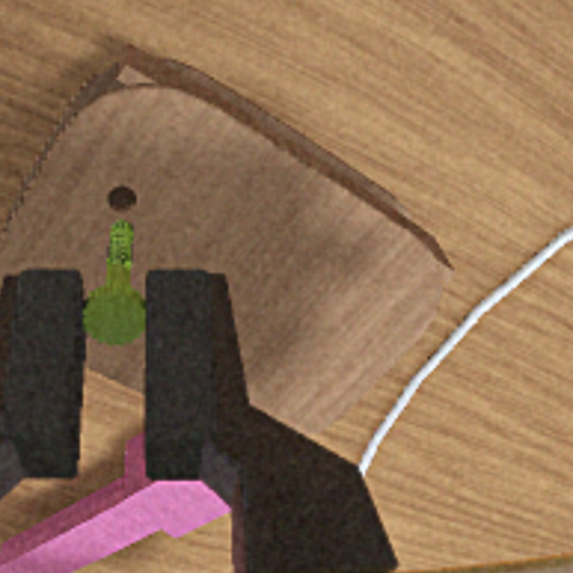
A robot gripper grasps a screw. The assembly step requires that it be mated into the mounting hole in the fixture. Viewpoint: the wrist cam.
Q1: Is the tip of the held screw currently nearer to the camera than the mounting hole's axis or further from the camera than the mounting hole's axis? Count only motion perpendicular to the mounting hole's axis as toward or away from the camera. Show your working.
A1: Tip at (122, 229), mounting hole at (122, 199)
Gap along the axis ≈ 6.0 mm
Pushed straight in, it lands at (123, 213)
Its miss has a component of 14.1 px further from the camera
Scale that way ≈ 4.88 px/mm
Offset = 14.1 / 4.88 = 2.9 mm
Answer: further

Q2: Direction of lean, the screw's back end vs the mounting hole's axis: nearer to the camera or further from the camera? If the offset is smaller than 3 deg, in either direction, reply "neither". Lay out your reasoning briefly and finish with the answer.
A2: If it were straight, the screw would be seen about 29° from end-on
It's seen about 29° from end-on
Its back end leans 29 - 29 = 0°
Answer: neither
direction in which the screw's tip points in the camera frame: [0.00, -0.58, 0.82]
